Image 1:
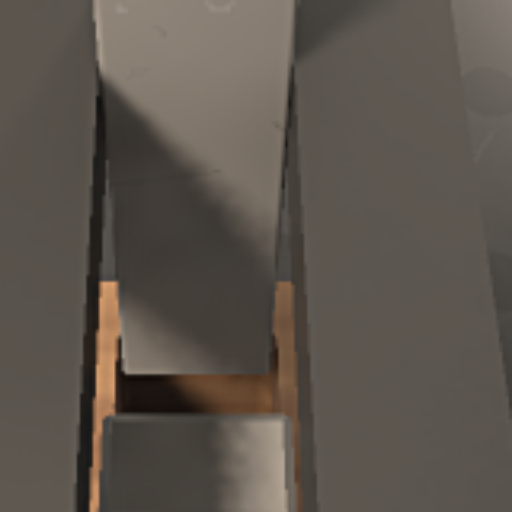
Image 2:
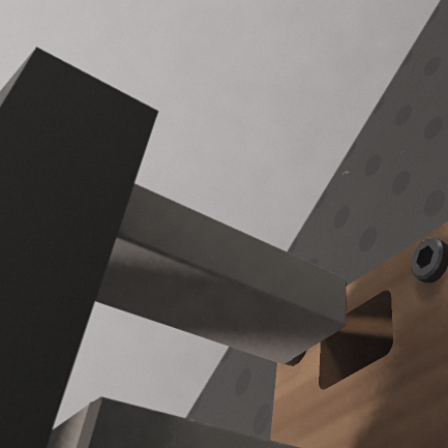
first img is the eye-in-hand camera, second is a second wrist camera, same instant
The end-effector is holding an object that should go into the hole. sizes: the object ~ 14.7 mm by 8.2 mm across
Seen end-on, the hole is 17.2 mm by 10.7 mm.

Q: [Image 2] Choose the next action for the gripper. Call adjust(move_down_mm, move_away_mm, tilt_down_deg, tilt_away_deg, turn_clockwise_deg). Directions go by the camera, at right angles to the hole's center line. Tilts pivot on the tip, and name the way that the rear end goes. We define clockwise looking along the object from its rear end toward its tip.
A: adjust(0.3, -0.3, 0, 0, 0)
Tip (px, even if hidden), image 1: [196, 338]
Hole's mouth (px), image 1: [197, 375]
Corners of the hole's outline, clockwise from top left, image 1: [117, 326], [276, 326], [280, 425], [113, 425]
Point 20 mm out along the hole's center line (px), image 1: [197, 285]
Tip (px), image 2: [317, 322]
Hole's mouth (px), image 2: [354, 339]
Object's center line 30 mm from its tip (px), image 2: [137, 252]
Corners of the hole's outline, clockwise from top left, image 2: [321, 329], [390, 286], [393, 351], [318, 393]
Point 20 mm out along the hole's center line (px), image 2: [250, 298]
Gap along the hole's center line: 7.6 mm
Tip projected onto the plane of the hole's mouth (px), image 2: [354, 337]
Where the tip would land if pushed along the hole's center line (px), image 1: [196, 371]
